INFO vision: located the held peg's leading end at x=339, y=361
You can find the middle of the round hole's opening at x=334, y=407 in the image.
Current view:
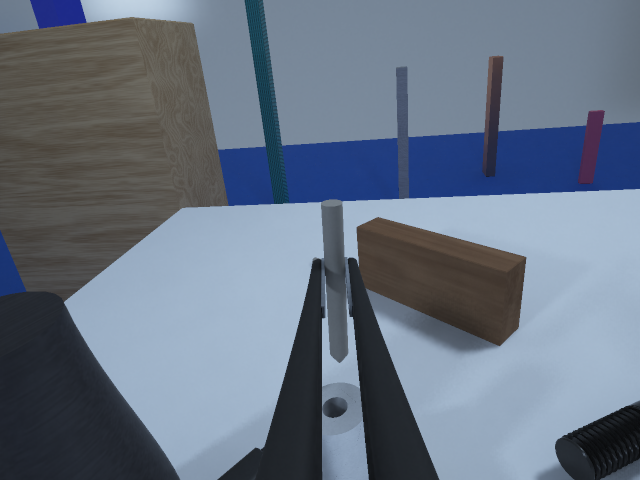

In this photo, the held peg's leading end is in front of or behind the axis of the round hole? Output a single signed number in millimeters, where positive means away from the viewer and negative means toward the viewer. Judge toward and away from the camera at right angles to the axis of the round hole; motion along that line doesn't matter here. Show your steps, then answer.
Tip at x=339, y=361, round hole at x=334, y=407
Gap along the axis ≈ 6.2 mm
Pushed straight in, it lands at x=342, y=373
Its miss has a component of 30.1 px away from the viewer
Scale that way ≈ 2.03 px/mm
Offset = 30.1 / 2.03 = 14.8 mm
Final answer: 14.8

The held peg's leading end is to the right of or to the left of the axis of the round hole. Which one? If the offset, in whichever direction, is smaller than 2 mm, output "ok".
right

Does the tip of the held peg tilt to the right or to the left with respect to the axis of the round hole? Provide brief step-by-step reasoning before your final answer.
Tip at x=339, y=361
50 mm back along its center line: x=333, y=237
If it were straight, that would be at x=310, y=241
The difference has a component of 23.4 px to the right
At about 3.1 px/mm, that's 23.4 / 3.1 = 7.5 mm
Its back end leans asin(7.5 / 50) = 9° that way, so its tip points to the left
Final answer: left
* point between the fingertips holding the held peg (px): x=334, y=262
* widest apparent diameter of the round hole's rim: 26 px
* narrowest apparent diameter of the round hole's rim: 20 px
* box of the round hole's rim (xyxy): [322, 397, 347, 417]
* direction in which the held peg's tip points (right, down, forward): [0.06, 0.91, 0.41]
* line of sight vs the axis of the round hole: 44°
